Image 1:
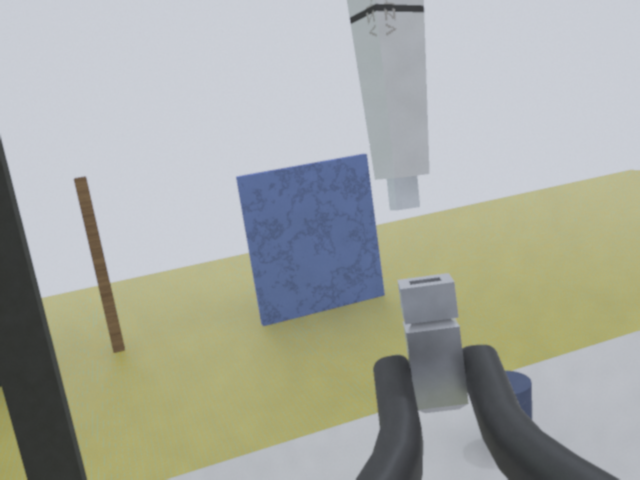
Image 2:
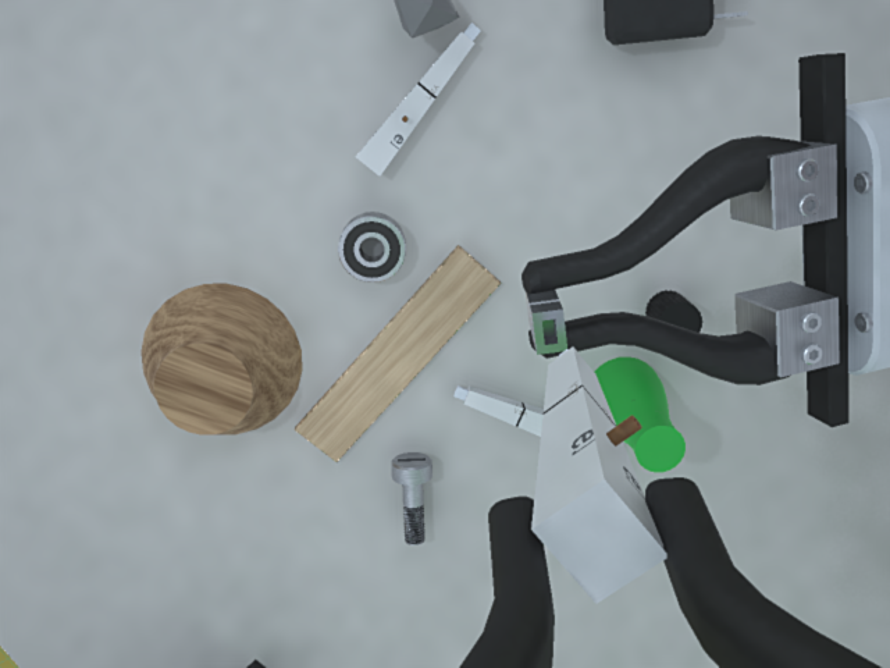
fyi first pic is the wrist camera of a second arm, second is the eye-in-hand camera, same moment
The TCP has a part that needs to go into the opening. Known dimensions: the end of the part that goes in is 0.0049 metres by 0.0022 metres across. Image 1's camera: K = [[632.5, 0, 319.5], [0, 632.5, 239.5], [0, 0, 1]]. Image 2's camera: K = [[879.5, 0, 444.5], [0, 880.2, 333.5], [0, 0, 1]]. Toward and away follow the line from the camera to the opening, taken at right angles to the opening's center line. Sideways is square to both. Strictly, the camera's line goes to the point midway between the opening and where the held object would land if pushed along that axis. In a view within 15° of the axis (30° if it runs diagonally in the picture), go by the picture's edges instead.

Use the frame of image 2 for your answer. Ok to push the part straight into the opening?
Not yet. Tilt the part's tail end 3° to the right and 3° away from the viewer, pivoting on its tip. Roll it 32° clockwise, as seen from its tail end. Shift the part 2.0 mm to the left and 2.5 mm toward the viewer. Then guide it straight in.
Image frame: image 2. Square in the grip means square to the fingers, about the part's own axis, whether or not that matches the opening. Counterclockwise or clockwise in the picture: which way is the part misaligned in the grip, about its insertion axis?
counterclockwise
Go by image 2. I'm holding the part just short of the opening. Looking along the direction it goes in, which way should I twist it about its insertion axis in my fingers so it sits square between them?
Clockwise
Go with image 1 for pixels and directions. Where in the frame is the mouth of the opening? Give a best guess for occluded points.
(425, 280)
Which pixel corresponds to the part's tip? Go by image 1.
(405, 208)
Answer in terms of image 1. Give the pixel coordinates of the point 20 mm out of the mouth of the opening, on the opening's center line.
(411, 168)
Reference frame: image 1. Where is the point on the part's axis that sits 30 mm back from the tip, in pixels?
(387, 28)
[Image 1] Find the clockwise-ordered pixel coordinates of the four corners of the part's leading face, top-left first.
(389, 210), (412, 207), (420, 207), (397, 210)
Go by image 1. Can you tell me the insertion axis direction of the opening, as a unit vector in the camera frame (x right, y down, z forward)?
[0.15, 0.98, 0.16]
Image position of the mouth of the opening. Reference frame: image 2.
(550, 332)
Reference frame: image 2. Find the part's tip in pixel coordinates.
(570, 360)
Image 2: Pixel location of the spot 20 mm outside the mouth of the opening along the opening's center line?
(560, 363)
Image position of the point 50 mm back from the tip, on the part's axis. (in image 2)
(587, 467)
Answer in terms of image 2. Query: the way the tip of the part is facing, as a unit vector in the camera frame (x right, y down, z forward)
[0.09, -0.28, 0.96]
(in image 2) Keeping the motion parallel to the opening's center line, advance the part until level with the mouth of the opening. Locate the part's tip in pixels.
(562, 339)
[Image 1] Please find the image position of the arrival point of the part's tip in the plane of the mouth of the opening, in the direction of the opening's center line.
(414, 285)
